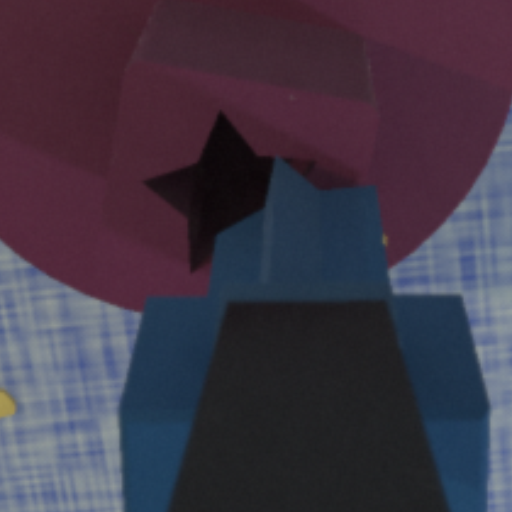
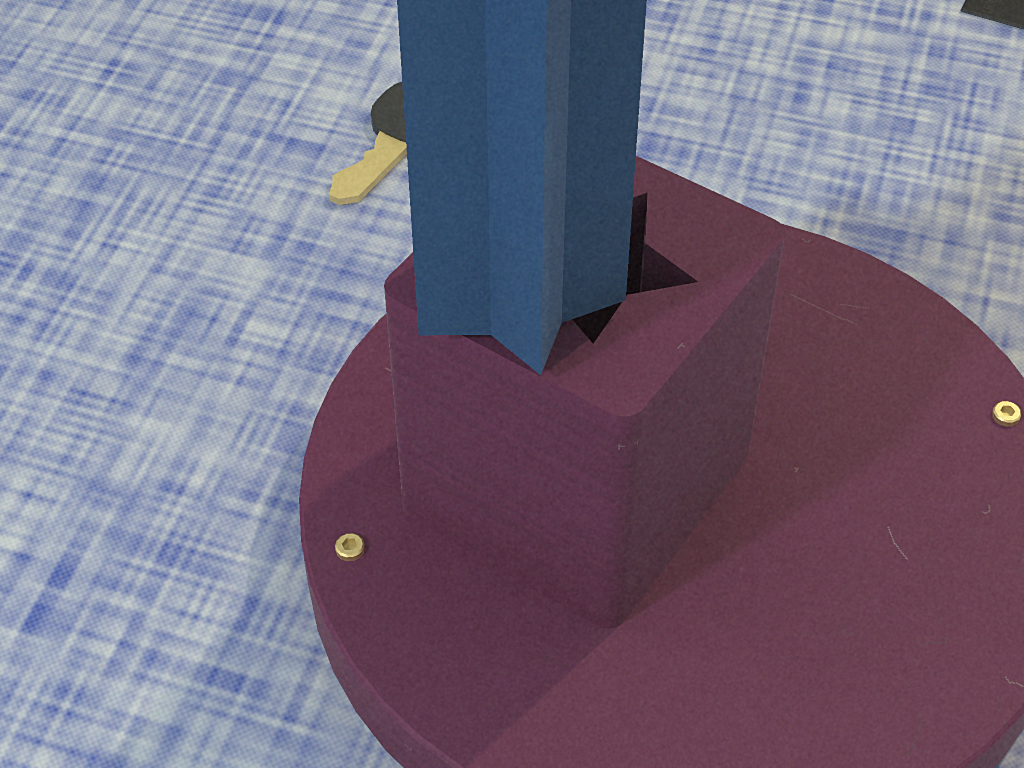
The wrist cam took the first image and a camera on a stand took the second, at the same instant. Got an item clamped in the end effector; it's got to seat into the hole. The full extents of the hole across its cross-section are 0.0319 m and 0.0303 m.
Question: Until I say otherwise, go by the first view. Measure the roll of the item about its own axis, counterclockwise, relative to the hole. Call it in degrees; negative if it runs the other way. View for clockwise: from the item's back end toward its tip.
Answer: 11

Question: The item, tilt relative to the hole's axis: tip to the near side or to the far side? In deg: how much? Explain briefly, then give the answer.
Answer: If it were straight, the item would be seen about 21° from end-on
It's seen about 21° from end-on
Its back end leans 21 - 21 = 0°
Final answer: 0°

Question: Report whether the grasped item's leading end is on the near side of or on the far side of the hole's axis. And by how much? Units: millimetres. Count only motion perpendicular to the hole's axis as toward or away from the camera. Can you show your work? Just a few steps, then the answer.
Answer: The first view: tip at (304, 232), hole at (233, 198)
The second view: tip at (515, 298), hole at (587, 258)
Let g be the gap along the axis, d the offset away from the first view's camera, and s the offset to the right in the first view
s ≈ 13.1 mm
In the first view it looks 4.4 mm out along the axis: 0.33 g + 0.94 d - 0.07 s = 4.4
In the second view it looks -6.1 mm out along the axis: 0.69 g + 0.29 d - 0.66 s = -6.1
Solving: g = 1.5 mm, d = 5.1 mm
Final answer: 5.1 mm to the far side

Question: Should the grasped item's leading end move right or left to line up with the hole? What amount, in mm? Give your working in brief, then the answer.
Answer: Tip at (304, 232), hole at (233, 198)
Gap along the axis ≈ 1.4 mm
Pushed straight in, it lands at (304, 229)
Its miss has a component of 72.9 px right
Scale that way ≈ 5.56 px/mm
Offset = 72.9 / 5.56 = 13.1 mm
Final answer: 13.1 mm left

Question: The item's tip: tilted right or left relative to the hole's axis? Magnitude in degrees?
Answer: 0°
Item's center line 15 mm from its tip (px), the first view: (304, 263)
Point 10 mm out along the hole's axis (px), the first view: (230, 217)
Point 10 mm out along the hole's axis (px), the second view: (589, 209)
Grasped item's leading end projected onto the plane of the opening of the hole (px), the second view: (515, 304)
